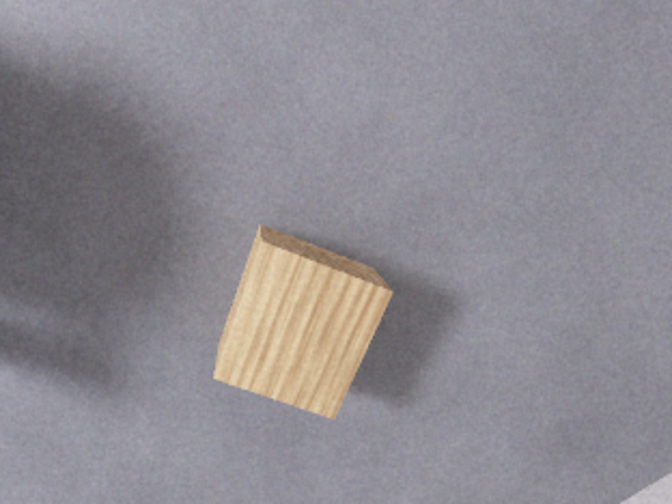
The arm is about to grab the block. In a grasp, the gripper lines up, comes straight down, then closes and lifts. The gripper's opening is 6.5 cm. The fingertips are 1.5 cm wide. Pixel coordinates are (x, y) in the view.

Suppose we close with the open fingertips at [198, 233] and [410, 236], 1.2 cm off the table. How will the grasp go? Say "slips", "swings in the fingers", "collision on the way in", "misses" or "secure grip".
slips
